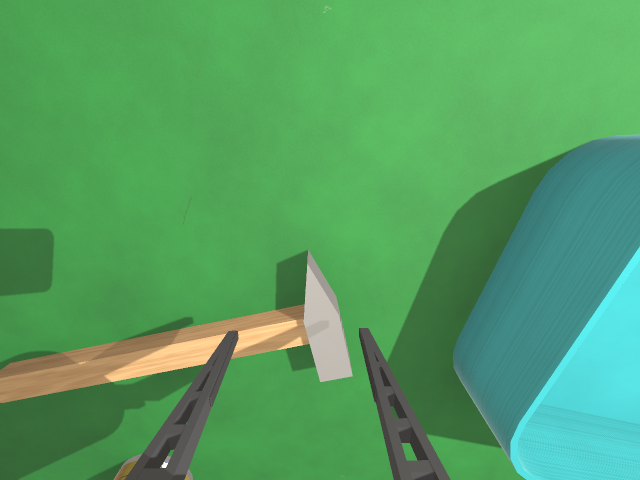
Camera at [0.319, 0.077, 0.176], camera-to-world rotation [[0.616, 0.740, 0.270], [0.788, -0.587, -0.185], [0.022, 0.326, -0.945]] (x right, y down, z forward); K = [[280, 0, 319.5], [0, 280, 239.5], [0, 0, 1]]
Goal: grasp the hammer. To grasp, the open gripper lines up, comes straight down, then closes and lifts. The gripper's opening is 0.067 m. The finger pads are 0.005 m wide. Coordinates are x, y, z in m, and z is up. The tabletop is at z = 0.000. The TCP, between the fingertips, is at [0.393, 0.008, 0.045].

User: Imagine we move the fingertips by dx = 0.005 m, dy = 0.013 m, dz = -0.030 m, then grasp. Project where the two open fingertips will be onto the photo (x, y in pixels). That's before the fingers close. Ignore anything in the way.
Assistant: [269, 299] and [371, 297]

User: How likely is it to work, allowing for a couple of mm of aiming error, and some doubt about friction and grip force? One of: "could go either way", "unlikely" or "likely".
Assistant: likely
